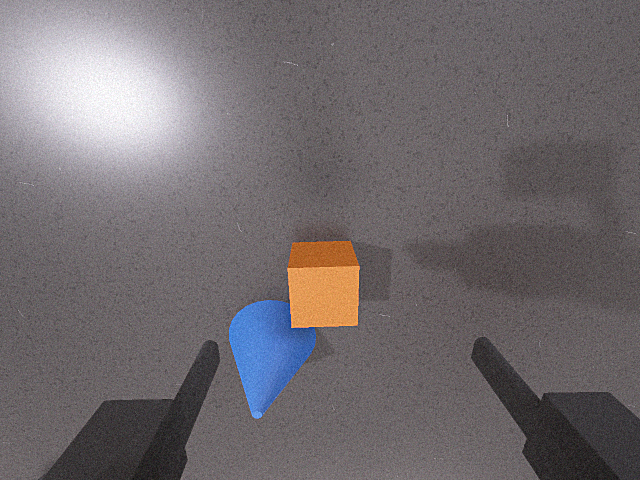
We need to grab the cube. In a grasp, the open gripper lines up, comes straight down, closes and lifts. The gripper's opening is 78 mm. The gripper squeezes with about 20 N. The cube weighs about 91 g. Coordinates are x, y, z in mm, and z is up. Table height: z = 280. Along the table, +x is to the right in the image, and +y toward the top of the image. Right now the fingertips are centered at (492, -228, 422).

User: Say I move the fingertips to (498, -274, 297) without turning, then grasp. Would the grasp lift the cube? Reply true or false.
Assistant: true

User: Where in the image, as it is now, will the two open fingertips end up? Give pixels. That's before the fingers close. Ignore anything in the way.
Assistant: (284, 283) and (384, 282)

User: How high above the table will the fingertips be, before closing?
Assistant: 17 mm
